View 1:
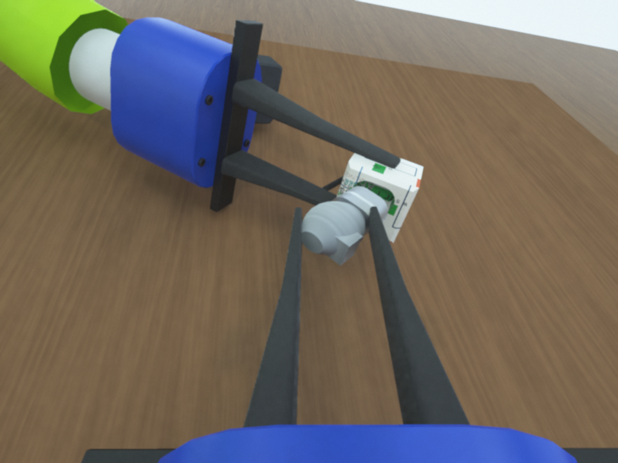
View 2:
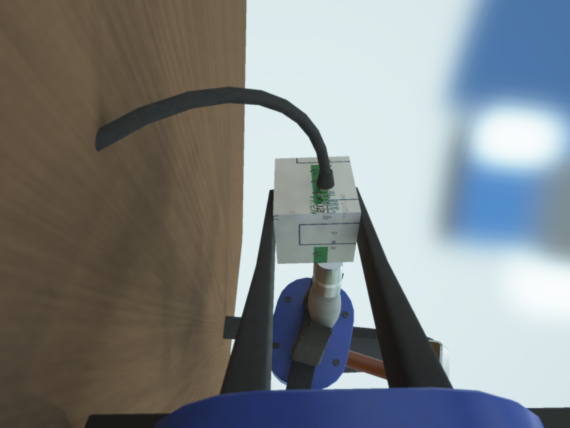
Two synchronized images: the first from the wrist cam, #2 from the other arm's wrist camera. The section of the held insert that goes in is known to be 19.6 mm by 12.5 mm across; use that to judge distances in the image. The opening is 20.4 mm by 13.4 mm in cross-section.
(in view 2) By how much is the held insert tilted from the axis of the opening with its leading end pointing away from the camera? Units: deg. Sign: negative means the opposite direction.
18
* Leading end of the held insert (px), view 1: (368, 203)
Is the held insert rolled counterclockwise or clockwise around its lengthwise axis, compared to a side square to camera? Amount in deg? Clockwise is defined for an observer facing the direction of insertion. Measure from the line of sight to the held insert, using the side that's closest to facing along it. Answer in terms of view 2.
13° clockwise
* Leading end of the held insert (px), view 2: (328, 257)
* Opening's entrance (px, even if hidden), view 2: (322, 236)
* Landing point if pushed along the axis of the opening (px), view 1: (374, 190)
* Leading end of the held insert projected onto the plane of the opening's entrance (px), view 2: (330, 237)
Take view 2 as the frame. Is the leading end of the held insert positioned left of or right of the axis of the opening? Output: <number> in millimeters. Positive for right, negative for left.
3.3
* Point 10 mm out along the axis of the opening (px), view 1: (368, 206)
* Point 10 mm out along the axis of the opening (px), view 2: (321, 250)
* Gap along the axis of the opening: 14.8 mm
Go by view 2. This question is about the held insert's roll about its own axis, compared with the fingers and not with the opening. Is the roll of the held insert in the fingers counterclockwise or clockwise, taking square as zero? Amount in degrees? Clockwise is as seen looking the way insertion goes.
21° clockwise
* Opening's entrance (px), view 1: (372, 197)
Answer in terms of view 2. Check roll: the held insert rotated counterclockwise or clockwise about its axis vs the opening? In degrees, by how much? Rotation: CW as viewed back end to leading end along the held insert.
4° clockwise
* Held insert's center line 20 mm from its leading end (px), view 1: (343, 220)
